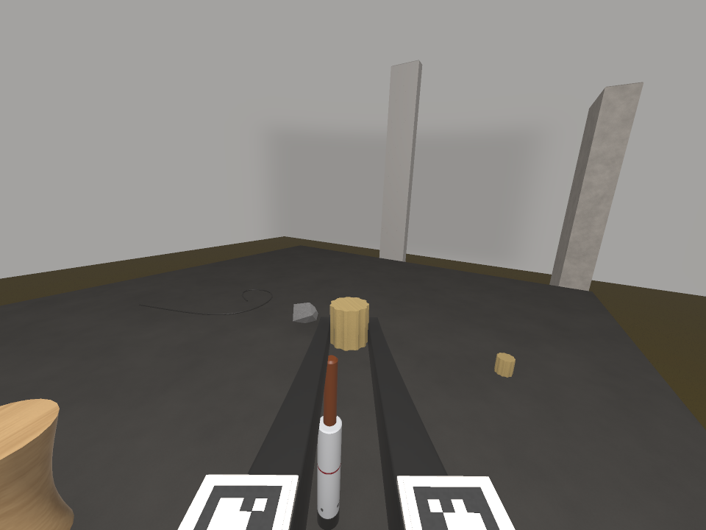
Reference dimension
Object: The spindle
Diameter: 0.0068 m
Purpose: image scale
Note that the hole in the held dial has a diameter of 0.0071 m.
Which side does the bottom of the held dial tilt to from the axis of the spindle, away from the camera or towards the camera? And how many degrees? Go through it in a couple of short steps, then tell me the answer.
If it were straight, the held dial would be seen about 60° from end-on
It's seen about 61° from end-on
Its tail end leans 61 - 60 = 1° away from the camera, so its bottom points towards the camera
Answer: towards, 1°
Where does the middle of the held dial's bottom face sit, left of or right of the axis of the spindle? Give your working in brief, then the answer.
Bottom at [349, 340], spindle at [331, 358]
Gap along the axis ≈ 10.5 mm
Pushed straight on, it lands at [348, 360]
Its miss has a component of 17.4 px right
Scale that way ≈ 2.09 px/mm
Offset = 17.4 / 2.09 = 8.3 mm
Answer: right
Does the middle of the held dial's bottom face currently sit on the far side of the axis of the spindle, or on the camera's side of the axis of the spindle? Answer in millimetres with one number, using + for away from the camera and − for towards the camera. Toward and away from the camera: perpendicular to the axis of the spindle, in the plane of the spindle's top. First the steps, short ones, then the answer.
Bottom at [349, 340], spindle at [331, 358]
Gap along the axis ≈ 10.5 mm
Pushed straight on, it lands at [348, 360]
Its miss has a component of 2.0 px towards the camera
Scale that way ≈ 1.23 px/mm
Offset = 2.0 / 1.23 = 1.6 mm
Answer: -1.6
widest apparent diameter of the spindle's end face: 10 px
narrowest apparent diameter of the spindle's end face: 6 px
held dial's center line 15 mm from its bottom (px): [349, 310]
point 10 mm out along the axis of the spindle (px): [331, 339]
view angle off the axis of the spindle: 57°
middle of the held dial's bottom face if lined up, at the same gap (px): [331, 338]
